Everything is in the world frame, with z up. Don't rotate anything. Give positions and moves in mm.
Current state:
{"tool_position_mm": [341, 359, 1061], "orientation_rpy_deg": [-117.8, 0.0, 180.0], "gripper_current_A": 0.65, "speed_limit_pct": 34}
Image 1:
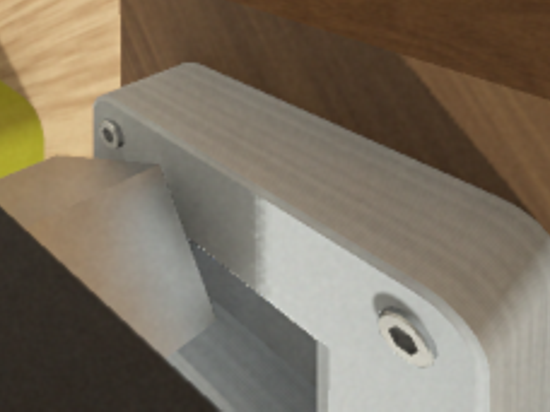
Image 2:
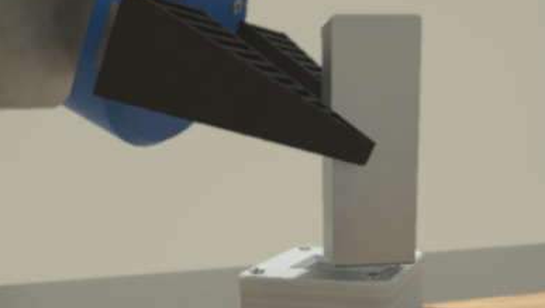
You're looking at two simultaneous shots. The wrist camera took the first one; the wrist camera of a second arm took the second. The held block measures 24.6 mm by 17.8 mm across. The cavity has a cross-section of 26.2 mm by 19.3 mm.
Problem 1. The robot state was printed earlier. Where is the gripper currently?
[341, 359, 1061]
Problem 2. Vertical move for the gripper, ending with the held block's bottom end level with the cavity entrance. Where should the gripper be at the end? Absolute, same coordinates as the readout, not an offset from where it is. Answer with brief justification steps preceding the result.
Now at [341, 359, 1061]
Move by [0, 0, -3]
x: 341 + 0 = 341
y: 359 + 0 = 359
z: 1061 - 3 = 1058
So: [341, 359, 1058]
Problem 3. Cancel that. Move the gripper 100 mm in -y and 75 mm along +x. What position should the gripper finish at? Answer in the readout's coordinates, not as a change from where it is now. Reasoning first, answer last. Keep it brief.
Now at [341, 359, 1061]
Move by [75, -100, 0]
x: 341 + 75 = 416
y: 359 - 100 = 259
z: 1061 + 0 = 1061
So: [416, 259, 1061]
